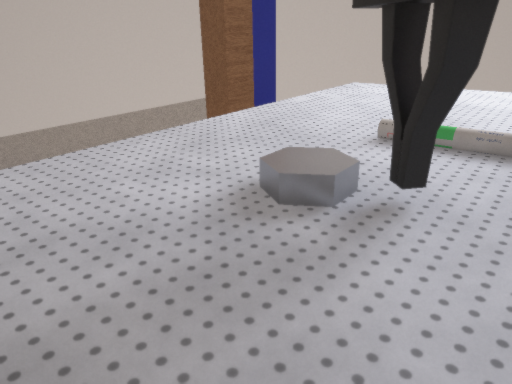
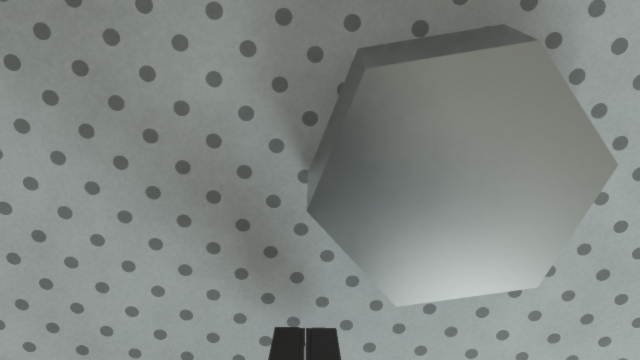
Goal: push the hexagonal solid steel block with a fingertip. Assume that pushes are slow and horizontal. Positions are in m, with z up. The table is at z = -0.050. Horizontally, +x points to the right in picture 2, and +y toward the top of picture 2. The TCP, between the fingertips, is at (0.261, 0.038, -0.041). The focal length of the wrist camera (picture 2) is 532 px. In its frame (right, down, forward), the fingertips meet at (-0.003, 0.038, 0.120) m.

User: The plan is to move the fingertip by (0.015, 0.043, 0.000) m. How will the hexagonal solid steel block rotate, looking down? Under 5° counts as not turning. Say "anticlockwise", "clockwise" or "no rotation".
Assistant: clockwise
